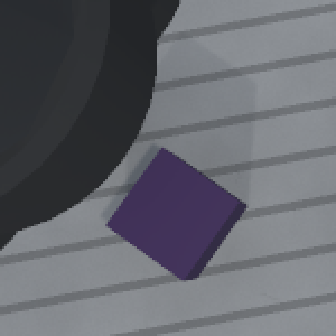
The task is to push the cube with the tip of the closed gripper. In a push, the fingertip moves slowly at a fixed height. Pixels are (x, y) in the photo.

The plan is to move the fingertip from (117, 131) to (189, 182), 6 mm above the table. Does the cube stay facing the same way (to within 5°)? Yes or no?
No
